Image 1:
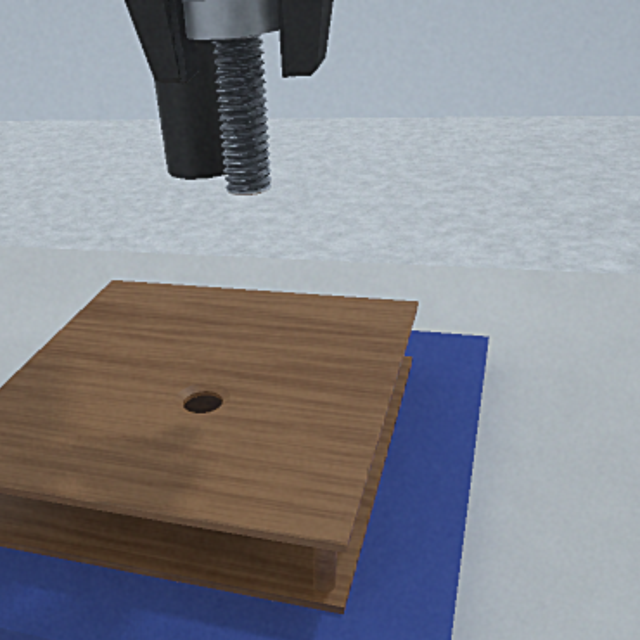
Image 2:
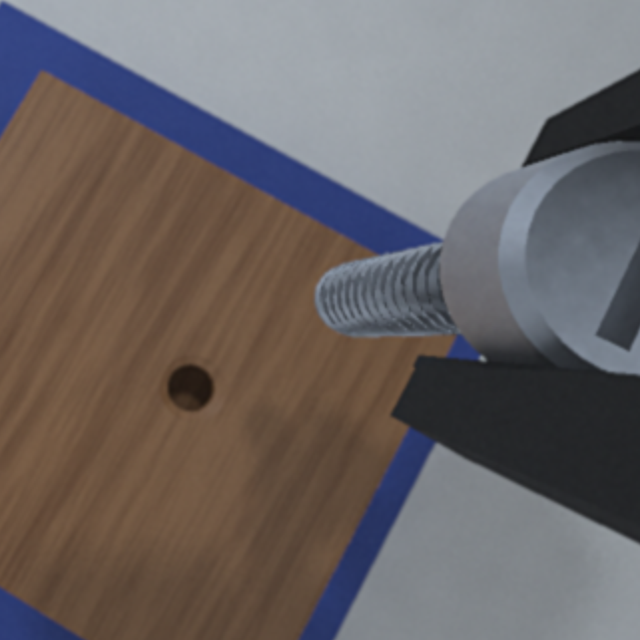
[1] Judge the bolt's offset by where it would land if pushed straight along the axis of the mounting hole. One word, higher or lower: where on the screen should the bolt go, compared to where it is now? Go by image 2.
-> lower
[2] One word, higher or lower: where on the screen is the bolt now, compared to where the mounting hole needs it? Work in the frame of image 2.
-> higher
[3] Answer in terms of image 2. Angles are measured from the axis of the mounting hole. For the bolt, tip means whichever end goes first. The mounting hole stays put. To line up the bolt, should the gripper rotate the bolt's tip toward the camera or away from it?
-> Rotate the tip 2.3° toward the camera.
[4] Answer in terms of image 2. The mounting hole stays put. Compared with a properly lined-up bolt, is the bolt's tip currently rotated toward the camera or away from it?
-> The tip is rotated 2.3° away from the camera.
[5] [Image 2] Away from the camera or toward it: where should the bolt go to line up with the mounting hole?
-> Toward it
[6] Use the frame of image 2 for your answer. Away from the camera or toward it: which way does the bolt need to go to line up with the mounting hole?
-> toward
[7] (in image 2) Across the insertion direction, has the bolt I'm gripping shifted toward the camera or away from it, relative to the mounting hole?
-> It has shifted away from the camera.
